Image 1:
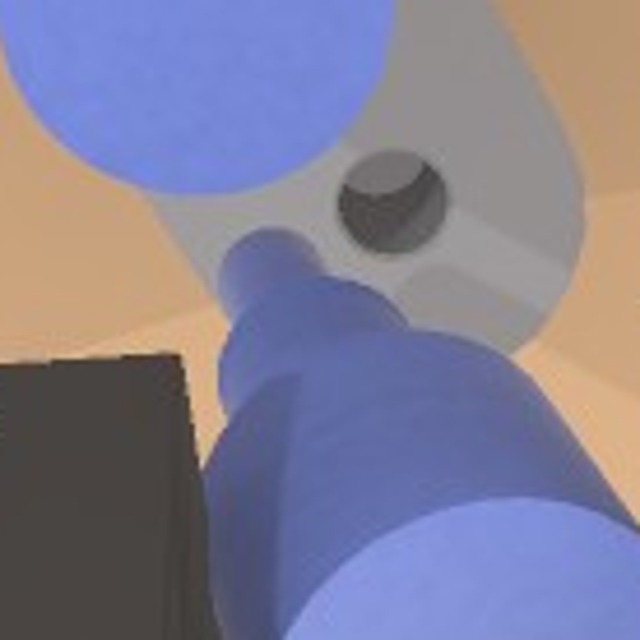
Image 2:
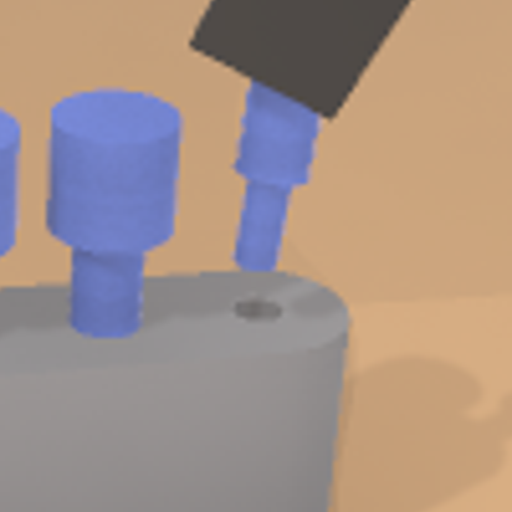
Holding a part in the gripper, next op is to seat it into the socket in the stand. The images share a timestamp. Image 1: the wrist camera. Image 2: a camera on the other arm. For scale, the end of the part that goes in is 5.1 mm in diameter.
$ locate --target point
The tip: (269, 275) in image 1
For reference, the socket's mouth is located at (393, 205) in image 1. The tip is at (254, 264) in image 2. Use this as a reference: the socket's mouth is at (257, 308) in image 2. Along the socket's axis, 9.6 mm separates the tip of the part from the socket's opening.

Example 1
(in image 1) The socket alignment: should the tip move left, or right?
right
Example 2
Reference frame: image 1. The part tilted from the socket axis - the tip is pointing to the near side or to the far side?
near side
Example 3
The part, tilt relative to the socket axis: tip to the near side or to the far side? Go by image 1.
near side
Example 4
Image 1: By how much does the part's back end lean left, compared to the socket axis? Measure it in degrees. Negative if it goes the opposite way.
-8
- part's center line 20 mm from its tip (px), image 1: (362, 457)
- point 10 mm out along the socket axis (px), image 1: (410, 265)
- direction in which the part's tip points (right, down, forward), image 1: [-0.30, -0.37, 0.88]
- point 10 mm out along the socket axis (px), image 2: (263, 235)
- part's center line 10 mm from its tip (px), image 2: (269, 183)
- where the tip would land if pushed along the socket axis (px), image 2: (248, 334)
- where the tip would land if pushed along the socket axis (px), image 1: (264, 216)
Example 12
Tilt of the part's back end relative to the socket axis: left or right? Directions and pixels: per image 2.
right
